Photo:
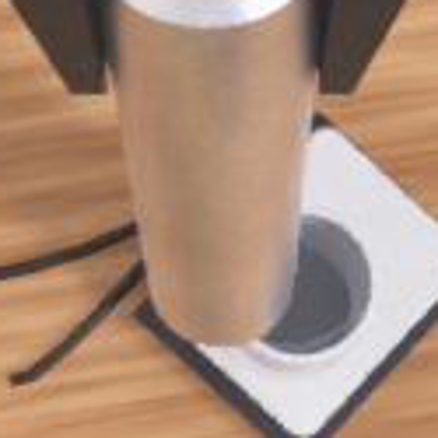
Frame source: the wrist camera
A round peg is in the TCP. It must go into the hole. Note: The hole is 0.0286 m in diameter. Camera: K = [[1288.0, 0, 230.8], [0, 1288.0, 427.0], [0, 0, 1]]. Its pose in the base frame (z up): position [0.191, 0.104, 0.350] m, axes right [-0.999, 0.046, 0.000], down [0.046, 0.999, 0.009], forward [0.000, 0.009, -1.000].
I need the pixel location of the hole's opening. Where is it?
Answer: (301, 284)
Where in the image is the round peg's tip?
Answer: (221, 282)
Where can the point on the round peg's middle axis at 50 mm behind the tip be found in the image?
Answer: (217, 164)
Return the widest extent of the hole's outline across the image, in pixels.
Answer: 142 px
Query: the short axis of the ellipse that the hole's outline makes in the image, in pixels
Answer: 141 px
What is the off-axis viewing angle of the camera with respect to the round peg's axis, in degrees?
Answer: 22°
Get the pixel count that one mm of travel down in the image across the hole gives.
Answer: 5.0
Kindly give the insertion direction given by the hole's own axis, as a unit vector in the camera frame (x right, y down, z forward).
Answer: [0.00, -0.01, 1.00]
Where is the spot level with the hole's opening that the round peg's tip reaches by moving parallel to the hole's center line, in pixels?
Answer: (221, 285)
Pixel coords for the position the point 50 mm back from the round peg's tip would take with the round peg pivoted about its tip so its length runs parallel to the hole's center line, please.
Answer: (219, 250)
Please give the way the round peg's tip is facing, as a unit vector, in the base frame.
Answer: [0.01, 0.28, -0.96]
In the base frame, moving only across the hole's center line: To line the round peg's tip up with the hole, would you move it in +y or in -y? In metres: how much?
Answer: +y, 0.0005 m
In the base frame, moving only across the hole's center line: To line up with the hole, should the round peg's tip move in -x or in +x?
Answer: -x
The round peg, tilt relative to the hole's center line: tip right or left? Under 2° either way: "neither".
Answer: neither
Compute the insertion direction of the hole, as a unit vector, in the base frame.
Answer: [0.00, 0.00, -1.00]
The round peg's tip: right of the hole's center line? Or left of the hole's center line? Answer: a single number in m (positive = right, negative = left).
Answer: -0.0159
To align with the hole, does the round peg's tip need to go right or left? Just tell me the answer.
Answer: right
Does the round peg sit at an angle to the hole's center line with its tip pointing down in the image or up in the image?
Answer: down
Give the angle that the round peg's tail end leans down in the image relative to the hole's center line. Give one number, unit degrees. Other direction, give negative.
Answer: -16
